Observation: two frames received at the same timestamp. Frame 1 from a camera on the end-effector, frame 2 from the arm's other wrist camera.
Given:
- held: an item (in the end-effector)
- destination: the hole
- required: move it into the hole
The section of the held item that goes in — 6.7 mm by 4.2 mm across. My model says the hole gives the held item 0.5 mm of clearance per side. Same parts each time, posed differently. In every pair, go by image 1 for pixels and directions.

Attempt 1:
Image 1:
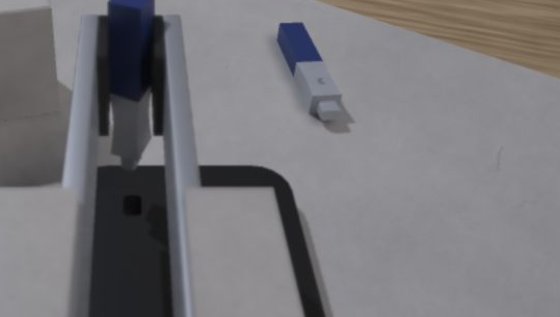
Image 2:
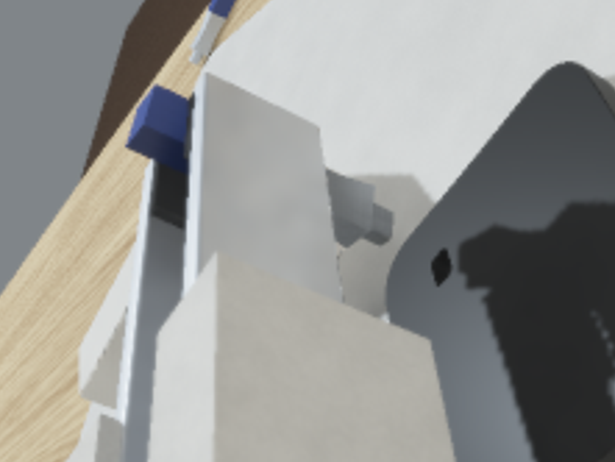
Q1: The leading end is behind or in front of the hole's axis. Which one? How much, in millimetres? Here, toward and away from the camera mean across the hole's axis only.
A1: behind, 5.0 mm
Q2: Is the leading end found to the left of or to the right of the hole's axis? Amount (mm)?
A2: left, 0.3 mm
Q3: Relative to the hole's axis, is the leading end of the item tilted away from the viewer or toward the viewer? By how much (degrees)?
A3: toward, 1°
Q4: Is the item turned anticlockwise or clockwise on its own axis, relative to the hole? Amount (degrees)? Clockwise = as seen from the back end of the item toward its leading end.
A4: clockwise, 22°

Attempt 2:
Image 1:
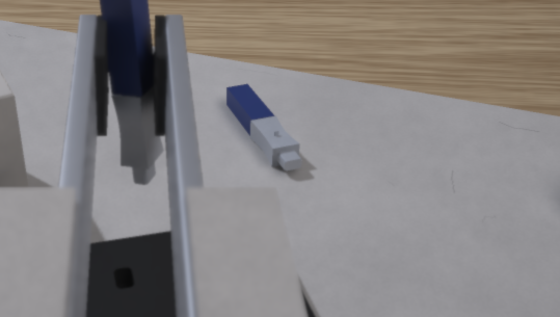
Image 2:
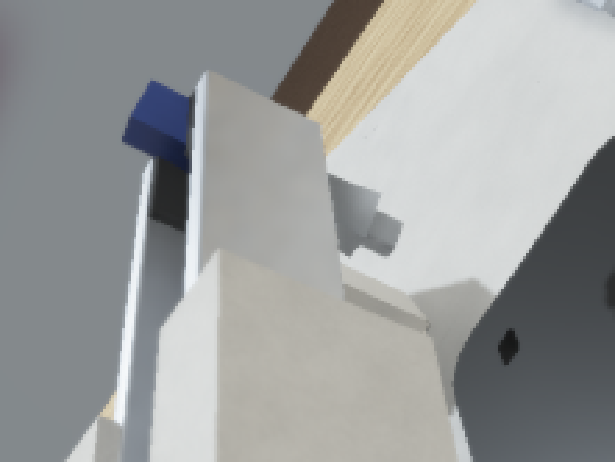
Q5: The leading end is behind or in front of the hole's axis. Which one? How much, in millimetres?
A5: behind, 4.8 mm
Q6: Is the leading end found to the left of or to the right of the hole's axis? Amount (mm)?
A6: right, 7.2 mm
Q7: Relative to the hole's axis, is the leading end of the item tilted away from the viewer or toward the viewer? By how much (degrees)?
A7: toward, 8°
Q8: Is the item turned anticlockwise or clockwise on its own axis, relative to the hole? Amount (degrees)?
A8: clockwise, 34°

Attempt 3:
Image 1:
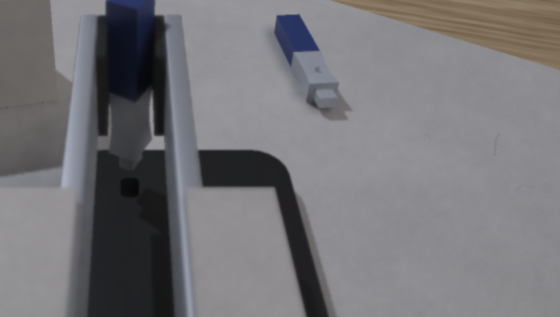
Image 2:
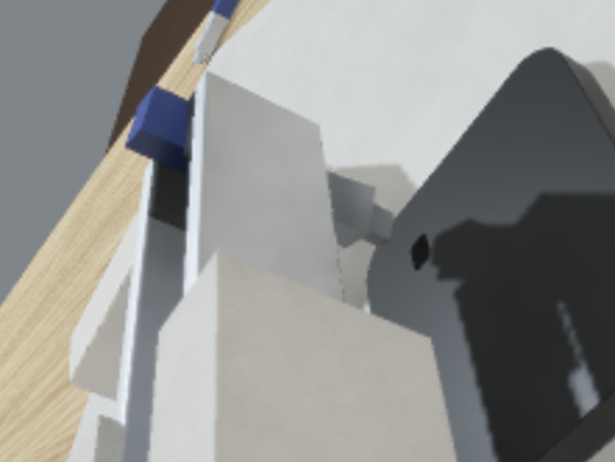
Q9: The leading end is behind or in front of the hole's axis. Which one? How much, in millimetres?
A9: behind, 1.6 mm
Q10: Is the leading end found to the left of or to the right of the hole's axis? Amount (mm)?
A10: right, 0.2 mm
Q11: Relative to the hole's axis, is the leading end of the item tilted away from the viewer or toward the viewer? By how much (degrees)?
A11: 0°
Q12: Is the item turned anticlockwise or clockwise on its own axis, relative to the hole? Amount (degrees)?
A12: clockwise, 28°
